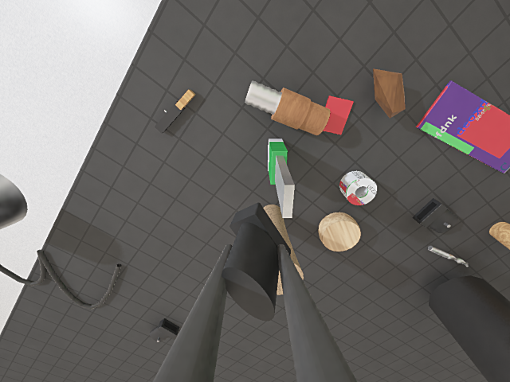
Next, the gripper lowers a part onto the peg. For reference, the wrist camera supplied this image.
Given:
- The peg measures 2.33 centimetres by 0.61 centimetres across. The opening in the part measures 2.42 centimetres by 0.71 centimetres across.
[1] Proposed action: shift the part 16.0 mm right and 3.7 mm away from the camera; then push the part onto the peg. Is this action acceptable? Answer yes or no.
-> No. Swing the part's rear end 10.2 deg right, pivoting on its leading end. Roll it 32.0 deg clockwise, as seen from its rear end. Then make that move, and slide it straight on.

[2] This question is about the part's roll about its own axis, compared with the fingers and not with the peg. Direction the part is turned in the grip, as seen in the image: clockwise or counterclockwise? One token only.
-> counterclockwise

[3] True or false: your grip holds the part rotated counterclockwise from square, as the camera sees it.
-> True
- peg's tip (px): (288, 202)
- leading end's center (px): (263, 232)
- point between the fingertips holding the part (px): (254, 250)
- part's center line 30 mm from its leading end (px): (252, 280)
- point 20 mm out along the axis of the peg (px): (293, 219)
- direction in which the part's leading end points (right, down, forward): [0.18, -0.44, 0.88]
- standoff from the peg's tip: 31.7 mm
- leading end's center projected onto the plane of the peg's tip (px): (261, 201)
